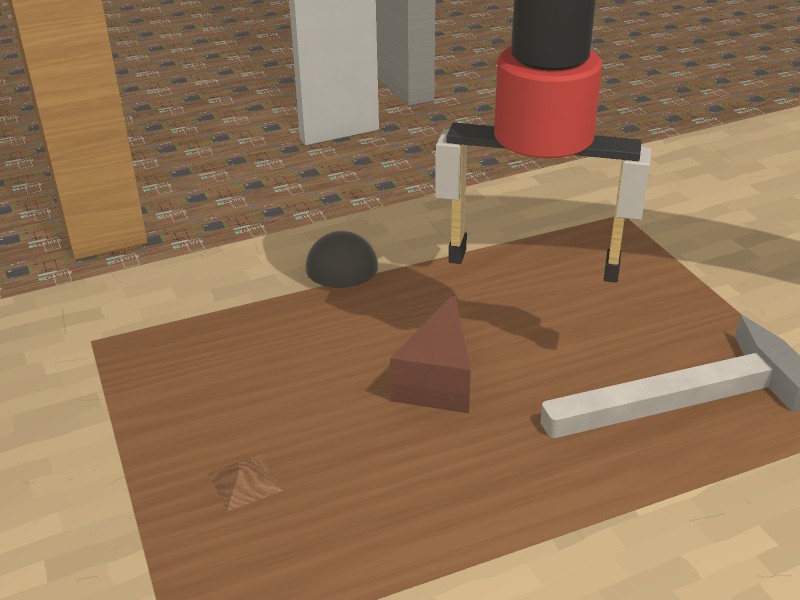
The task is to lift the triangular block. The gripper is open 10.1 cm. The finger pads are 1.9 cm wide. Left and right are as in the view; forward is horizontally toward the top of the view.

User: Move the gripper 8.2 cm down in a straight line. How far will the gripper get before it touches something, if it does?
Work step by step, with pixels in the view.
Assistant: Path of the gripper's tip: (533, 264) to (526, 354)
Height above the table: 8.1 cm to -0.2 cm
After 4.0 cm, a finger hits the triangular block at (454, 292).
Answer: About 4.0 cm
